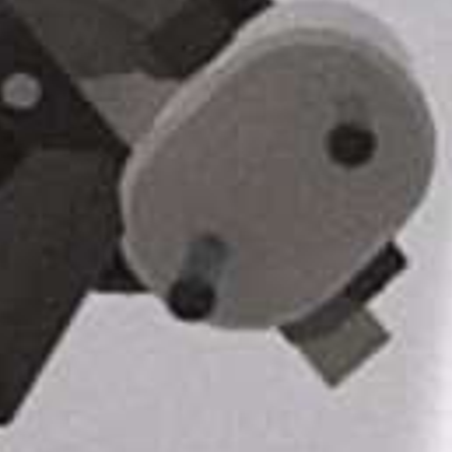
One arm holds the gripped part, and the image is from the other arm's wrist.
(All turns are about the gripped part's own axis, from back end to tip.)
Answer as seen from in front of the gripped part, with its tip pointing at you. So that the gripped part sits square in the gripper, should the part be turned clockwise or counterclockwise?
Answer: clockwise
